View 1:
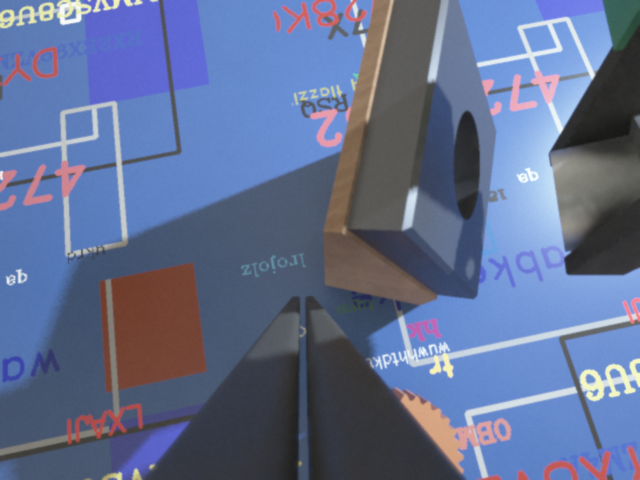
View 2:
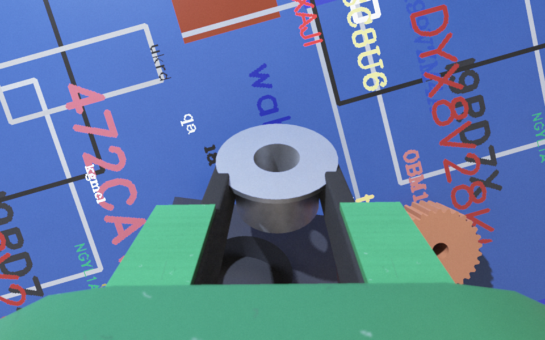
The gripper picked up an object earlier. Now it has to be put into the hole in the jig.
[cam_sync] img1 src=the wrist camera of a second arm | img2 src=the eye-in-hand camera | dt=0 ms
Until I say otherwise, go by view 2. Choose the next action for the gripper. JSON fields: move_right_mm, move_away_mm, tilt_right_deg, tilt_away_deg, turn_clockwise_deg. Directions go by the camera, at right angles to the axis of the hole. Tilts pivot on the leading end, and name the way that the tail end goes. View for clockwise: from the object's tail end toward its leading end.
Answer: {"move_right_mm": -5.9, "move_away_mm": -14.4, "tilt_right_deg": 9, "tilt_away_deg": 3, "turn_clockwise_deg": 0}
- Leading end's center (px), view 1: (557, 202)
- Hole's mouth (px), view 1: (468, 166)
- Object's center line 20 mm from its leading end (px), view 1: (636, 189)
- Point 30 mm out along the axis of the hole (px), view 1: (575, 160)
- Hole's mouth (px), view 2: (248, 269)
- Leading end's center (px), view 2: (277, 202)
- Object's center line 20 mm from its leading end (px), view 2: (276, 162)
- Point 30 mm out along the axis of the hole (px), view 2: (258, 216)
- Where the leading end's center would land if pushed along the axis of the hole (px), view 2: (268, 246)
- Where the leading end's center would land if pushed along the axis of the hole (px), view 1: (473, 202)
